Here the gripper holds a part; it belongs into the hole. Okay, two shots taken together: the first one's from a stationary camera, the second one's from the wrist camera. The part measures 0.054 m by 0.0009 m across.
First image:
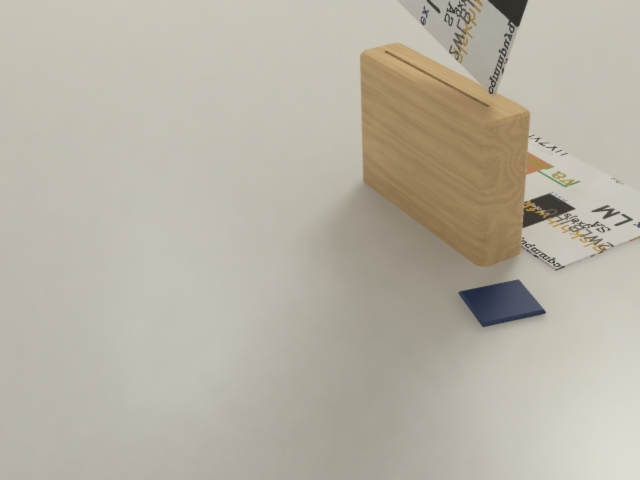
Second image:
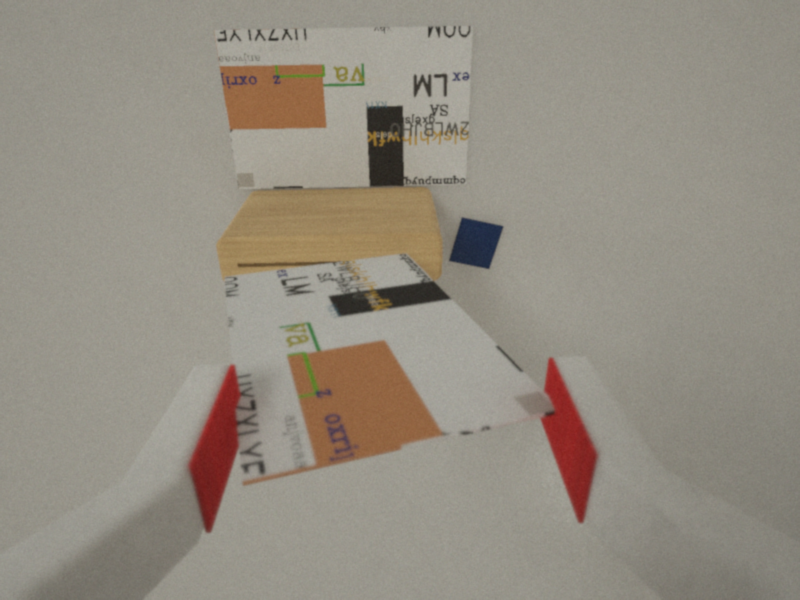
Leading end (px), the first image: (442, 45)
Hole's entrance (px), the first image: (433, 77)
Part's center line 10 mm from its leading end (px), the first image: (450, 17)
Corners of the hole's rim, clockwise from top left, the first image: (385, 52), (388, 51), (488, 104), (484, 105)
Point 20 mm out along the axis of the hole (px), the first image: (434, 13)
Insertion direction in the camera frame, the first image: [0.04, 0.85, 0.52]
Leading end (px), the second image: (319, 265)
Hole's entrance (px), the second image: (324, 263)
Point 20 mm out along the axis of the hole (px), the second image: (318, 293)
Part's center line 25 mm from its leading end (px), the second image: (336, 298)
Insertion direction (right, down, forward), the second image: [-0.02, -0.48, 0.88]
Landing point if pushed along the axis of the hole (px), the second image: (322, 253)
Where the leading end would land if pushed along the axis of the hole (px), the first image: (442, 74)
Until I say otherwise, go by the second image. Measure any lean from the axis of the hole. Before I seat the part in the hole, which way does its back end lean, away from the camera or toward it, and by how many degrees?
Toward the camera, by 9 degrees.
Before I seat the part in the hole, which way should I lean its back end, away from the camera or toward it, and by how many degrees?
Away from the camera, by 9 degrees.
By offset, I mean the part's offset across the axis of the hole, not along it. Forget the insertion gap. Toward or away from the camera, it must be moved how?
Away from the camera
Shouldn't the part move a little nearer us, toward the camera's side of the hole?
No
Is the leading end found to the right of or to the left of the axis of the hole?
Left
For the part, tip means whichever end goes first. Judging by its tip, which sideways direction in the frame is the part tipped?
Left
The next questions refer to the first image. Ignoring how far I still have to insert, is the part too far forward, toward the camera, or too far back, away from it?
It's too far back.
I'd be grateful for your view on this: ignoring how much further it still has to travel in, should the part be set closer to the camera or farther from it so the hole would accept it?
closer
